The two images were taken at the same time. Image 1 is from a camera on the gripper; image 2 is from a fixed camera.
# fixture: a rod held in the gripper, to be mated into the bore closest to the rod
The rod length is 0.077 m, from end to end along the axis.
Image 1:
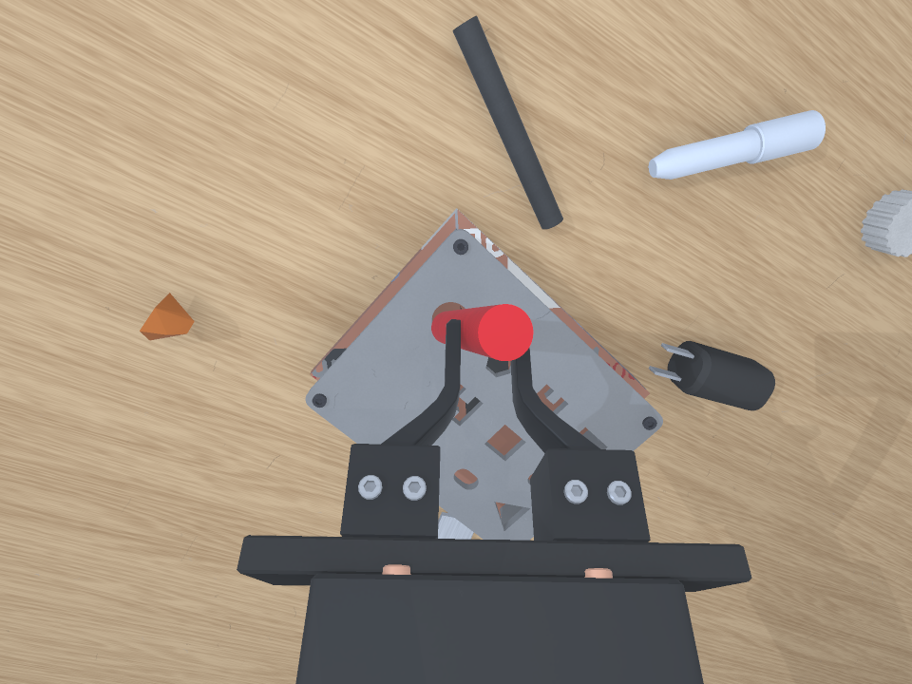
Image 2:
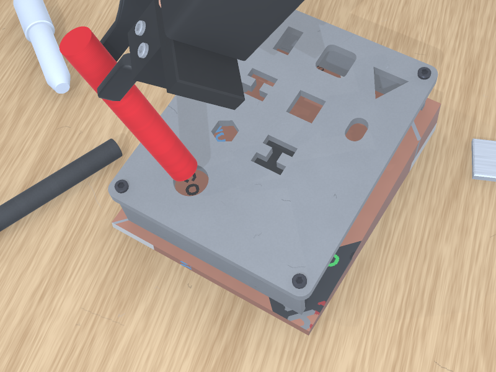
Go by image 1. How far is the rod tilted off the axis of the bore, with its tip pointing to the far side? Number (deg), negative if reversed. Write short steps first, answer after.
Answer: Tip at (447, 327)
50 mm back along its center line: (477, 330)
If it were straight, that would be at (448, 382)
The difference has a component of 48.7 px to the near side
At about 3.58 px/mm, that's 48.7 / 3.58 = 13.6 mm
Its back end leans asin(13.6 / 50) = 16° that way, so its tip points to the far side
Final answer: 16
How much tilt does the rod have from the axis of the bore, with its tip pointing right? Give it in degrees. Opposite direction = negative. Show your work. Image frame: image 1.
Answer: Tip at (447, 327)
50 mm back along its center line: (477, 330)
If it were straight, that would be at (448, 382)
The difference has a component of 30.6 px right
At about 3.82 px/mm, that's 30.6 / 3.82 = 8.0 mm
Its back end leans asin(8.0 / 50) = 9° that way, so its tip points left
Final answer: -9
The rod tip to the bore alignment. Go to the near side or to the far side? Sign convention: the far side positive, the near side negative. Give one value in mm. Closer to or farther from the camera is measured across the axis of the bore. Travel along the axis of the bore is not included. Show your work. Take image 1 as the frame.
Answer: Image 1: tip at (447, 327), bore at (450, 320)
Image 2: tip at (183, 168), bore at (190, 180)
Let g be the gap along the axis, d the offset away from image 1's camera, and s the offset to the right in image 1
s ≈ -1.2 mm
In image 1 it looks 2.5 mm out along the axis: 0.28 g + 0.96 d + 0.01 s = 2.5
In image 2 it looks 5.2 mm out along the axis: 0.49 g - 0.09 d + 0.87 s = 5.2
Solving: g = 12.6 mm, d = -1.0 mm
Final answer: 1.0
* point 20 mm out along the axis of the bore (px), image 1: (451, 336)
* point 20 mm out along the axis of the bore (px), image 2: (182, 156)
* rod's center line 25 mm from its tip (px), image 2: (153, 132)
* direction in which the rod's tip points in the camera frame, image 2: [0.38, 0.51, 0.77]
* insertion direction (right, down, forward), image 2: [0.09, 0.46, 0.89]
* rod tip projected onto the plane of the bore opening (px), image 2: (188, 183)
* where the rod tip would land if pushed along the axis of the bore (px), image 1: (447, 318)
